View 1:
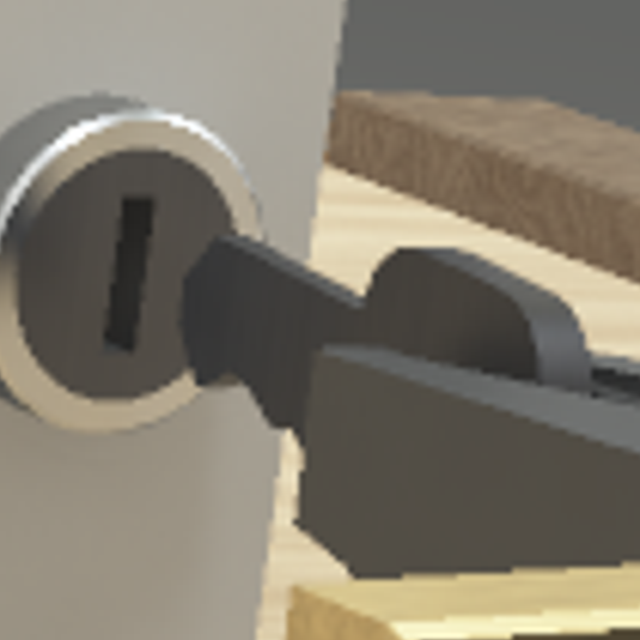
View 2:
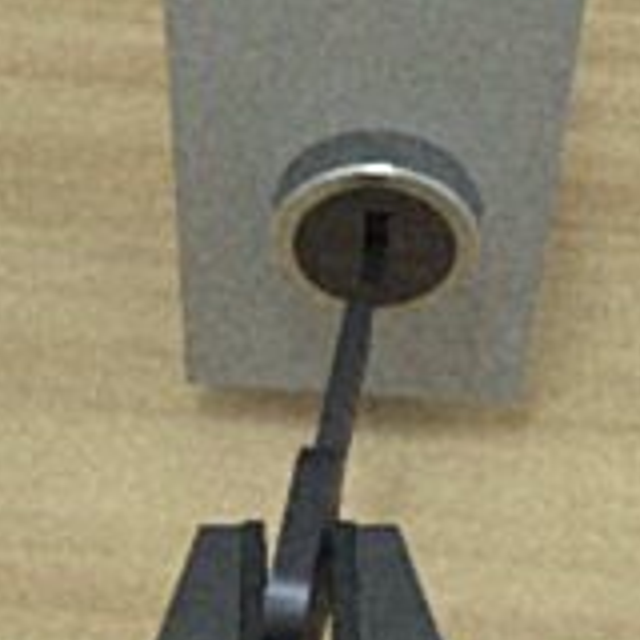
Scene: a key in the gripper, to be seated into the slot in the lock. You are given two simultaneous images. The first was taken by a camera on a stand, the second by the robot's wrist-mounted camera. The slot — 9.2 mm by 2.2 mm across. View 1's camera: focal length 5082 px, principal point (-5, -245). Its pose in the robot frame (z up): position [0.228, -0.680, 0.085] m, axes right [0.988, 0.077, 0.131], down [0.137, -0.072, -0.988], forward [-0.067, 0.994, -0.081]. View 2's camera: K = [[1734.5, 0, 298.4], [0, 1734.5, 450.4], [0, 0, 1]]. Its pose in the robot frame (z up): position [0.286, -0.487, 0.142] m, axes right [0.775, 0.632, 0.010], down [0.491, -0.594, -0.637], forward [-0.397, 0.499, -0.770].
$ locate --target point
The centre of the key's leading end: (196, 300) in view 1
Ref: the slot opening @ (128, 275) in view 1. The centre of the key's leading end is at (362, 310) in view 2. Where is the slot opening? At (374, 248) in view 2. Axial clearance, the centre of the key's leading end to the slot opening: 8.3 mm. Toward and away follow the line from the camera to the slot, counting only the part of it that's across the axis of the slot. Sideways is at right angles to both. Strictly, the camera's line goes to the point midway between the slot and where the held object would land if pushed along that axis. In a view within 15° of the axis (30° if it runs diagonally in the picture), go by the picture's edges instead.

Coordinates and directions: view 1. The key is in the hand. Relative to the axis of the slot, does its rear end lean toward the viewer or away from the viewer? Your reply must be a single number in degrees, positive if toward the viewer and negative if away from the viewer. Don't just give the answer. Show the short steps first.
Tip at (196, 300)
10 mm back along its center line: (280, 346)
If it were straight, that would be at (296, 343)
The difference has a component of 13.4 px toward the viewer
At about 15.0 px/mm, that's 13.4 / 15.0 = 0.9 mm
Its rear end leans asin(0.9 / 10) = 5° that way, so its tip points away from the viewer
So: 5
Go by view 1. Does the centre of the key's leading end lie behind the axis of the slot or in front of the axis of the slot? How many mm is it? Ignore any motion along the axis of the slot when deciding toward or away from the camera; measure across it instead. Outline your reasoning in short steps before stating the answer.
View 1: tip at (196, 300), slot at (128, 275)
View 2: tip at (362, 310), slot at (374, 248)
Let g be the gap along the axis, d the offset away from view 1's camera, and s the offset downward in view 1
s ≈ -0.2 mm
In view 1 it looks 4.0 mm out along the axis: 0.57 g + 0.82 d = 4.0
In view 2 it looks -0.7 mm across the axis (right is positive): 0.95 d - 0.31 s = -0.7
Solving: g = 8.2 mm, d = -0.8 mm
So: In front, 0.8 mm
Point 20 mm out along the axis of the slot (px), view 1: (324, 358)
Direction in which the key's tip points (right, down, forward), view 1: [-0.41, -0.15, 0.90]
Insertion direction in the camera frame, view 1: [-0.50, -0.14, 0.85]
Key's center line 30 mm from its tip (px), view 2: (301, 593)
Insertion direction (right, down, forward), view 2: [0.07, -0.77, 0.64]
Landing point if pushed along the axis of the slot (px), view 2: (366, 244)
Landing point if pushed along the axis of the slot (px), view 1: (118, 267)
